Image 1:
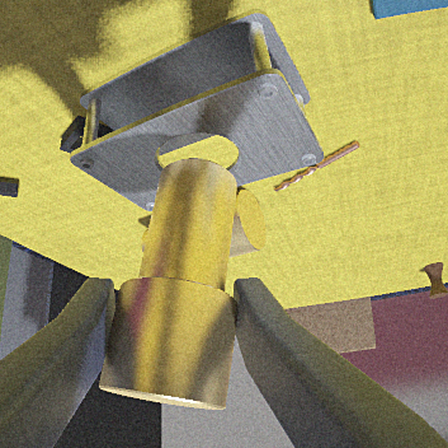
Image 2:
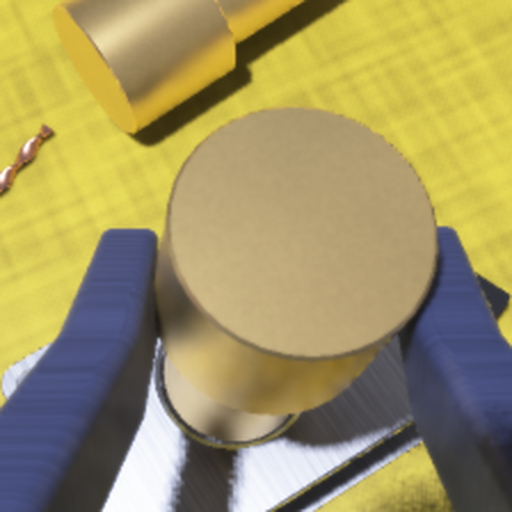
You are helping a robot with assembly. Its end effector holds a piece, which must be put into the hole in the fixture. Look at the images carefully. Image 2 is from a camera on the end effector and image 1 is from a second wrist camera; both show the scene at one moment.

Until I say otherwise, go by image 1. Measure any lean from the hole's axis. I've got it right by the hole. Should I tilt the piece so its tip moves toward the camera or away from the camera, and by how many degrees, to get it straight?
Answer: Tip toward the camera, 3°

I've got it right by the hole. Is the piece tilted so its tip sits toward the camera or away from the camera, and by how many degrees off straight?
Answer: Tip away from the camera, 3°

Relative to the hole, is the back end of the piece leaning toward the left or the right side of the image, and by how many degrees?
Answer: Toward the left side, 9 degrees

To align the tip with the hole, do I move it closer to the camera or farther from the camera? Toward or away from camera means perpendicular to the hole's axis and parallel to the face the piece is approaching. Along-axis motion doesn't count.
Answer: Farther

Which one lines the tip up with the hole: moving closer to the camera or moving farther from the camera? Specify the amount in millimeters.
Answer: Farther, 4.0 mm

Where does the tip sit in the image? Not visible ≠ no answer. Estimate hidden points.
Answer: (199, 177)

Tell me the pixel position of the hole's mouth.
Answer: (198, 159)

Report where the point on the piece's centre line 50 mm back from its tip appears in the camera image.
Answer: (173, 332)

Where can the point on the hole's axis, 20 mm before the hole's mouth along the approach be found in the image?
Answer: (199, 212)

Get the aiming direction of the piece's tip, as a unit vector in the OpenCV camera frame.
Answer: [0.16, -0.89, 0.42]

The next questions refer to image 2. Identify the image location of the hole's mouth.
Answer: (233, 371)

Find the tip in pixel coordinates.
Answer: (231, 375)

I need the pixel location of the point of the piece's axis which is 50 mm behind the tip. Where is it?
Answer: (278, 280)

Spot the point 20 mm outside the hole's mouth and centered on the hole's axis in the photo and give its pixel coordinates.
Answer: (228, 334)

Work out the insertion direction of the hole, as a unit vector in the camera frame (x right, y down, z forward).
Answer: [0.07, 0.37, 0.93]

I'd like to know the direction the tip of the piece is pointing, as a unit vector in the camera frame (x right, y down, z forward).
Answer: [-0.10, 0.32, 0.94]

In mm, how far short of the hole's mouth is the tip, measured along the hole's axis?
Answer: 9.6 mm

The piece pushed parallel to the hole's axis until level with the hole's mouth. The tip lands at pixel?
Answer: (233, 391)

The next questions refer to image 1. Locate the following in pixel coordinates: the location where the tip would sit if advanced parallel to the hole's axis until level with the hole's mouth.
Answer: (198, 153)
